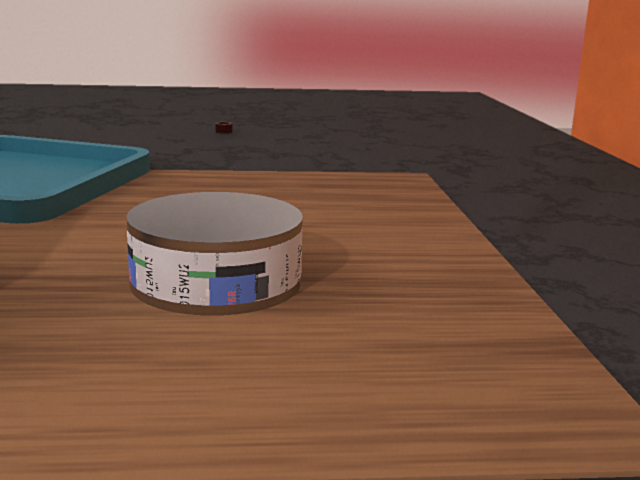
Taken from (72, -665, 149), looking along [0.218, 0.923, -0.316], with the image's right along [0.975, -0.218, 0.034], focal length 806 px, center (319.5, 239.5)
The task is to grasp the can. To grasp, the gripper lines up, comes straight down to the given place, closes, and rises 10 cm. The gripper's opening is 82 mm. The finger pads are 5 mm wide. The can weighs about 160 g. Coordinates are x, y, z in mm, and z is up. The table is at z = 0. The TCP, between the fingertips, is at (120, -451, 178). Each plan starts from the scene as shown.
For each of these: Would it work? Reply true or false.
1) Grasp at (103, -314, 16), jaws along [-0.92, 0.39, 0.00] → false
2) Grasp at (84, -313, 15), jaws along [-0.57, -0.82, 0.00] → false
